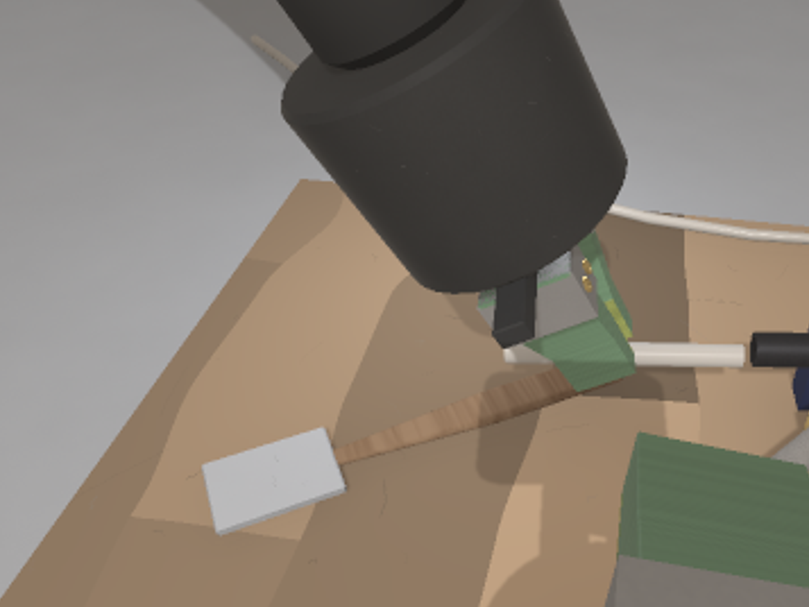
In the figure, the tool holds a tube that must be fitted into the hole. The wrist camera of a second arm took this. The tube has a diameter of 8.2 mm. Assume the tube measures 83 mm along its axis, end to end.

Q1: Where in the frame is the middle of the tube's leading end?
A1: (742, 356)
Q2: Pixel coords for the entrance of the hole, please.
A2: (753, 349)
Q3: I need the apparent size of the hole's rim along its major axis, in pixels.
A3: 27 px
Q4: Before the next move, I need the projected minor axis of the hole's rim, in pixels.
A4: 6 px
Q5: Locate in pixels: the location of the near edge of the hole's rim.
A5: (756, 349)
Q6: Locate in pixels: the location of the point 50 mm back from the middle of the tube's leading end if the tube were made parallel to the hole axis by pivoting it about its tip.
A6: (602, 353)
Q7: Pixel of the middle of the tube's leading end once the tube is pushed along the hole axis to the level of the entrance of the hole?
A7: (758, 356)
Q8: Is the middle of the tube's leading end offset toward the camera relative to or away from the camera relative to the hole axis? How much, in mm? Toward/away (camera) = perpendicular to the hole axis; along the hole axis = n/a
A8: Can't tell exactly from this view: probably between 18 mm toward and 1 mm toward. I'd look again from closer, or from another side.
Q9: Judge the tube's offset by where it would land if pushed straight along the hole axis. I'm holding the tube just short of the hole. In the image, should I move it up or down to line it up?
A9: up
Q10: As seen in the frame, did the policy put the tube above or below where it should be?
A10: Below
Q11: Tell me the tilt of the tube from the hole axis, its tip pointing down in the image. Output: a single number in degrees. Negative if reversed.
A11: 0.2
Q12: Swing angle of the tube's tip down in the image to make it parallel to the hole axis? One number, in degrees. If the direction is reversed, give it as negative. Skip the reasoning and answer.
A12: -0.2
